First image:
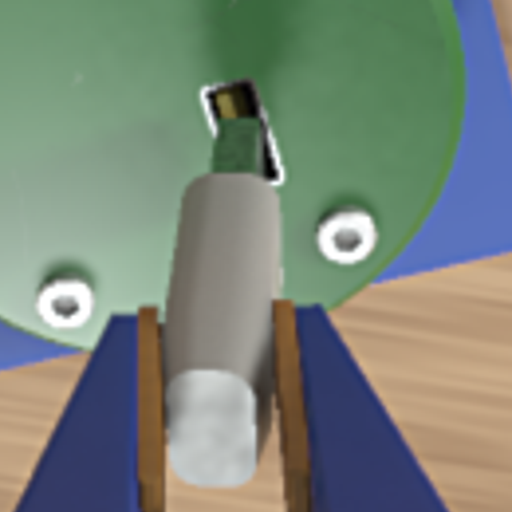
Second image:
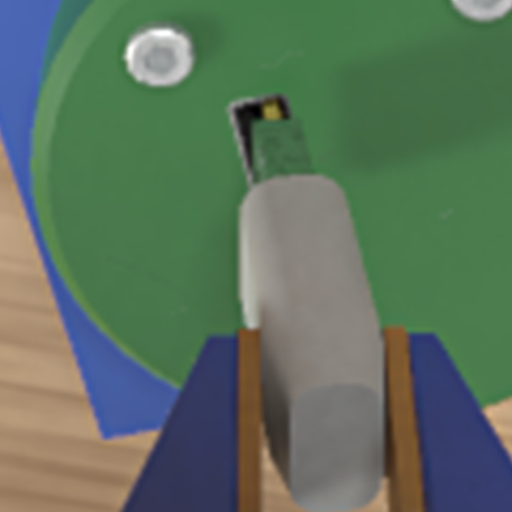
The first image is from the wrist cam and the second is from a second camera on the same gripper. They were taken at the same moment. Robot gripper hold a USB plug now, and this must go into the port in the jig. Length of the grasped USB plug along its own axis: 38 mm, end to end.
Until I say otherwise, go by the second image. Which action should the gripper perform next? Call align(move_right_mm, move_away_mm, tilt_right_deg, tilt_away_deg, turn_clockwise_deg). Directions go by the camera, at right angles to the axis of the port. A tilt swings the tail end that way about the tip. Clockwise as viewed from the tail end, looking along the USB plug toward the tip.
align(-0.4, 0.9, -6, 2, -13)
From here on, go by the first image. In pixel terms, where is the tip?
(240, 166)
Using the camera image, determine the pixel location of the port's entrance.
(242, 135)
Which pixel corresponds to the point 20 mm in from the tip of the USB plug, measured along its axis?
(227, 290)
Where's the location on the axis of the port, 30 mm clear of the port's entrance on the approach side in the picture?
(254, 312)
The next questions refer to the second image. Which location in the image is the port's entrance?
(272, 153)
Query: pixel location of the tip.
(277, 172)
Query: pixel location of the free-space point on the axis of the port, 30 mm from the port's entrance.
(278, 364)
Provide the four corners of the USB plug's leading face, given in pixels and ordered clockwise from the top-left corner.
(253, 119), (300, 116), (300, 223), (254, 226)
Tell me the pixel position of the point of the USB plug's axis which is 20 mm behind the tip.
(305, 302)
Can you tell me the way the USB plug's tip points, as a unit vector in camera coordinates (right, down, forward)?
[-0.11, -0.36, 0.93]
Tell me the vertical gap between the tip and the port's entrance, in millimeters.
4.3
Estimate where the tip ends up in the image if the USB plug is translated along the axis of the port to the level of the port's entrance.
(276, 145)
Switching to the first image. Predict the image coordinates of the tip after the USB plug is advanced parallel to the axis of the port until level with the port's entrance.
(239, 143)
